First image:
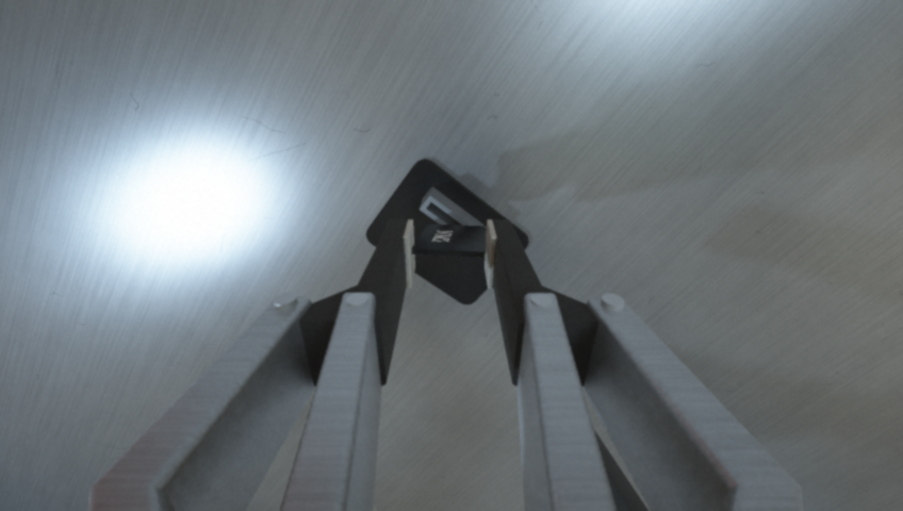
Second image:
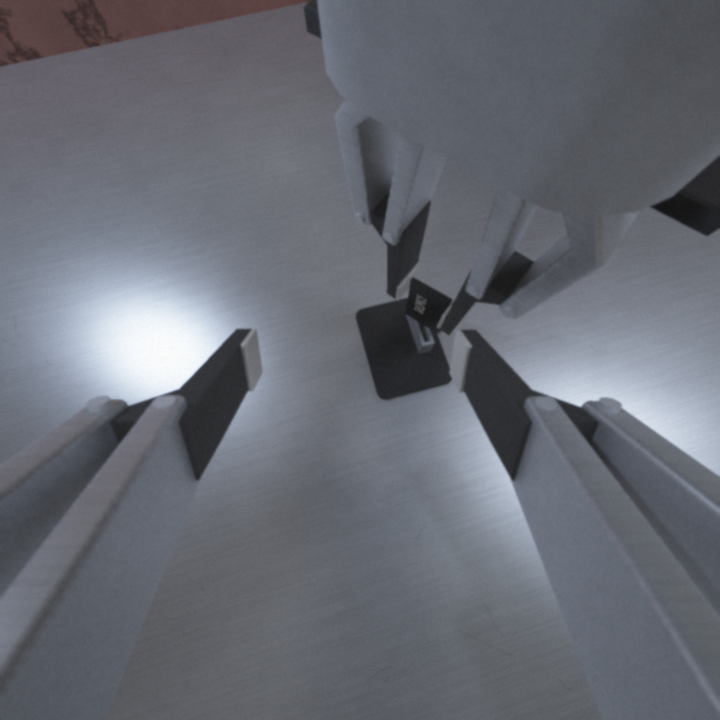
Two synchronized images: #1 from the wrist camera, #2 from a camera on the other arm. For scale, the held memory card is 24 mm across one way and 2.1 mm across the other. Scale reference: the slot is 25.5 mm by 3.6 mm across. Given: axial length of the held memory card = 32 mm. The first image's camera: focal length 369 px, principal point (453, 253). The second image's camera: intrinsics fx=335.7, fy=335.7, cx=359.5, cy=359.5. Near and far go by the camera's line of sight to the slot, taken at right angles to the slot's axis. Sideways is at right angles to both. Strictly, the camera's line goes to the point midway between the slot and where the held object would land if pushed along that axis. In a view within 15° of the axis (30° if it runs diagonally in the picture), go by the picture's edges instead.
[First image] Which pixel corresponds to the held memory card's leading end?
(457, 227)

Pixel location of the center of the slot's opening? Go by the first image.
(453, 223)

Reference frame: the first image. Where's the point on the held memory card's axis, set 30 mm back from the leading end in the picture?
(448, 251)

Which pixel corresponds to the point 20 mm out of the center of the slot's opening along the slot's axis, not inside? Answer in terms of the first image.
(452, 243)

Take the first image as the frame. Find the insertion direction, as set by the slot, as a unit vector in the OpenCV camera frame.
[0.01, -0.43, 0.90]

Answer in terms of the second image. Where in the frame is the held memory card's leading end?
(423, 323)

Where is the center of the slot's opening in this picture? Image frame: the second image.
(420, 322)

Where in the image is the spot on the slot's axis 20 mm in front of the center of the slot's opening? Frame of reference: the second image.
(426, 307)

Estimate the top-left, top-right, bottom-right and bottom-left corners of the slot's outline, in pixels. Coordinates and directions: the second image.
(411, 305), (417, 303), (430, 340), (424, 342)

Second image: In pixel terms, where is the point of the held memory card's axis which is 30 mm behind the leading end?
(430, 291)

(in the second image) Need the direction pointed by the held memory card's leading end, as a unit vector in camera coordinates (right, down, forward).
[0.03, 0.45, 0.89]

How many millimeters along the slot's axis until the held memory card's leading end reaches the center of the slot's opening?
2.6 mm

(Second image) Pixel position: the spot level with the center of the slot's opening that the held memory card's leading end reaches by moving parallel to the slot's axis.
(422, 324)

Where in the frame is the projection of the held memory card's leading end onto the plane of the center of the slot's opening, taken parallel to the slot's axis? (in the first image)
(457, 225)

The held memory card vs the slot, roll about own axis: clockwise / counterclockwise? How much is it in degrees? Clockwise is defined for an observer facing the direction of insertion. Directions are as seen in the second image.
Counterclockwise, 37°

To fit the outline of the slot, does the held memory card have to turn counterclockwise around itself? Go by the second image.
No

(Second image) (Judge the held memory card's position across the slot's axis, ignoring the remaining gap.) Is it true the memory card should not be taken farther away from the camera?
No

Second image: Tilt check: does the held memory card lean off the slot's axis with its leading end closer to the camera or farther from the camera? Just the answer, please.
Closer

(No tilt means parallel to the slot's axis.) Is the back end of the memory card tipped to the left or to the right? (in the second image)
left

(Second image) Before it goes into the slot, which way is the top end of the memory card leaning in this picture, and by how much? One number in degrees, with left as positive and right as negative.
3°

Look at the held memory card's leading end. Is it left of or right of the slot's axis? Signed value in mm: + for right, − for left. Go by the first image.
1.5

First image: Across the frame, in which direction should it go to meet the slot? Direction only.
left

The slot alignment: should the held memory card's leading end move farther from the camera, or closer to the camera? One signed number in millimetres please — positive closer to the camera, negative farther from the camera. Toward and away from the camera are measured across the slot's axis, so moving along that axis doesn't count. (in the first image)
0.6

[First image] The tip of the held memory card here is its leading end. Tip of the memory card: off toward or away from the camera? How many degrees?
Away, 6°

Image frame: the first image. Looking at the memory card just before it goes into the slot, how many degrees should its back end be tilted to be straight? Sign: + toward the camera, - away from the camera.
-6°
